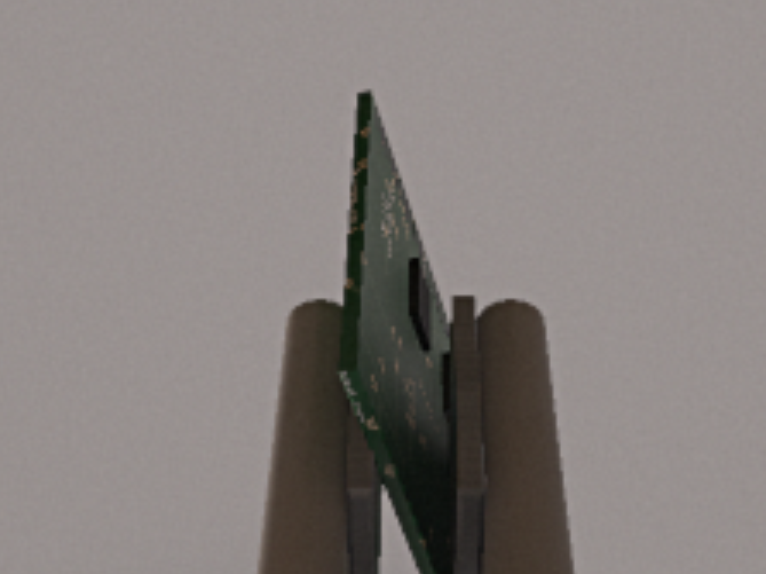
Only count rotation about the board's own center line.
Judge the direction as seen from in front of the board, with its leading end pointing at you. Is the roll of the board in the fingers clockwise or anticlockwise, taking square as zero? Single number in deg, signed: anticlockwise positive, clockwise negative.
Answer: -15

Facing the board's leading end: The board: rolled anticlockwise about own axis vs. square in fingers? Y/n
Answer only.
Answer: no
